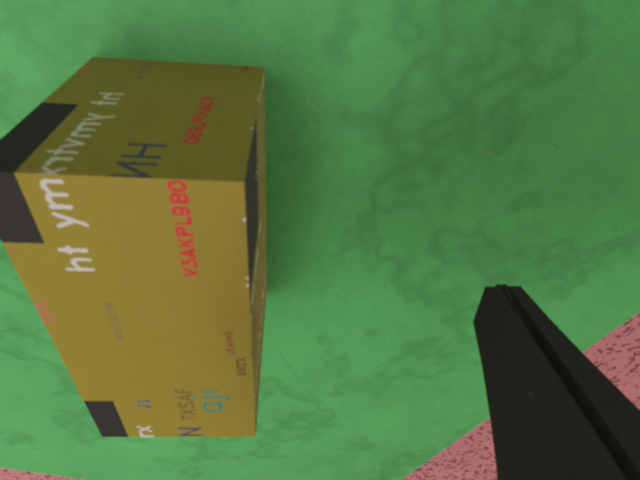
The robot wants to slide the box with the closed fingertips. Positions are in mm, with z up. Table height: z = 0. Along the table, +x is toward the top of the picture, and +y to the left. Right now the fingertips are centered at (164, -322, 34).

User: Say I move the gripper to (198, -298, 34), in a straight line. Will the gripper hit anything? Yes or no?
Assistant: No

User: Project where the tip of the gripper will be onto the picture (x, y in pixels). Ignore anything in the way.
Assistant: (399, 163)

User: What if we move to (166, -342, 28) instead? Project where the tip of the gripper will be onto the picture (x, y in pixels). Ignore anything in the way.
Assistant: (577, 270)

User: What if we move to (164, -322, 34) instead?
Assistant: (495, 301)

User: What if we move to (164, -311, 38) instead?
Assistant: (448, 316)
